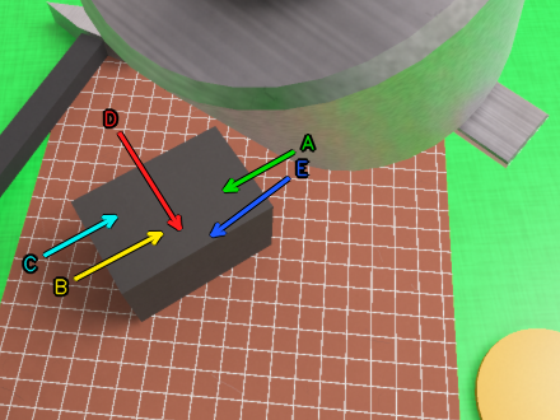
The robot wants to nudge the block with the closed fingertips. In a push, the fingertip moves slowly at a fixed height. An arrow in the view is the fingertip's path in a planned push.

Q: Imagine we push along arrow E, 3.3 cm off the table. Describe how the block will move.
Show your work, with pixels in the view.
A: The push goes from [288, 178] to [212, 234].
In the view, it goes mostly left.
The center of mass is at [178, 224].
The push's line passes below the center of mass.
Pushing left, below the center of mass, turns it clockwise.
Answer: It slides, and turns clockwise by about 20° (seen from above).
